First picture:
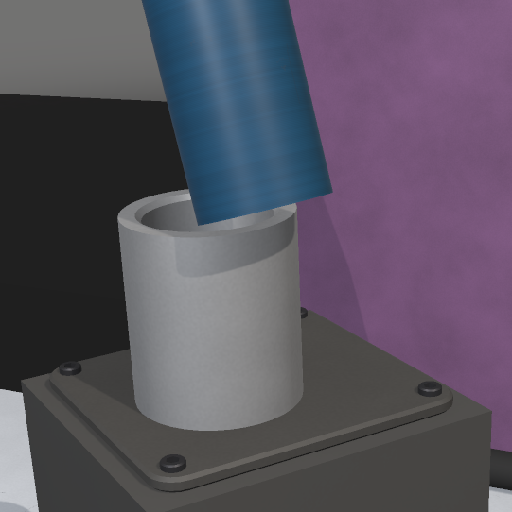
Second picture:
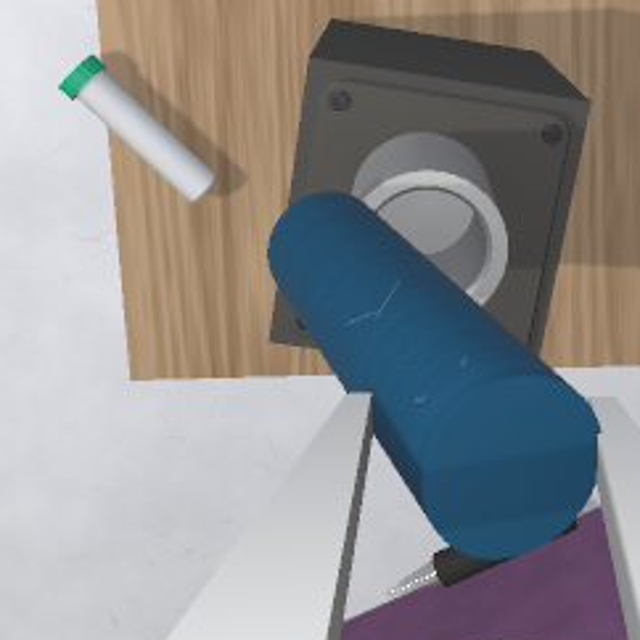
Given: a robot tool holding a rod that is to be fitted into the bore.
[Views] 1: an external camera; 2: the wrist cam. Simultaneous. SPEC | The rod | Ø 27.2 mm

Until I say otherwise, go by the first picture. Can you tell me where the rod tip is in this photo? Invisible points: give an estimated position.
[265, 208]

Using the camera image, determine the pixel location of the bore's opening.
[207, 210]

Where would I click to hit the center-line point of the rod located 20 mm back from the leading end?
[240, 107]

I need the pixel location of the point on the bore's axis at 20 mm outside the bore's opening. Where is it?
[201, 116]

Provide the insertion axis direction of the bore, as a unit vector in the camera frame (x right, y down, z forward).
[0.05, 0.92, 0.39]

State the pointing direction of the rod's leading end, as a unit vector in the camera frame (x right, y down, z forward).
[0.24, 0.96, 0.14]

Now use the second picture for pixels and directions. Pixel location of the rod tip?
[326, 249]

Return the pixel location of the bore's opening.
[426, 250]

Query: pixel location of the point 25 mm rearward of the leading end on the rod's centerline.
[358, 285]

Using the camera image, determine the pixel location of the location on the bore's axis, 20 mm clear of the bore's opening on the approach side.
[429, 279]

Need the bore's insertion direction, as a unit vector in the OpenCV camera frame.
[-0.02, -0.22, 0.97]

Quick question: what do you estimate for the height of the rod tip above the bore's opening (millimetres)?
5.3

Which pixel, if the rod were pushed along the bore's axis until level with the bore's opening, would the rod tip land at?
[328, 242]

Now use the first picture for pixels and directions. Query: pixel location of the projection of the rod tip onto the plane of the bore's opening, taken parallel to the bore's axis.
[266, 234]

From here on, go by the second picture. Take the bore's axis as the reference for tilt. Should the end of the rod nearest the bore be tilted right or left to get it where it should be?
right

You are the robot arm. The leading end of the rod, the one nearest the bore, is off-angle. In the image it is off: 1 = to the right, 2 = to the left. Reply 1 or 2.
2

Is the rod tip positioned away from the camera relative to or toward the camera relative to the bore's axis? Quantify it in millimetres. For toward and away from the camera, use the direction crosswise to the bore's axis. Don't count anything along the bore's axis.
0.9 mm toward

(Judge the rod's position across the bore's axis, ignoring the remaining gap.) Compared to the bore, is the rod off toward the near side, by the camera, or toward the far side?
Toward the near side, 0.9 mm.
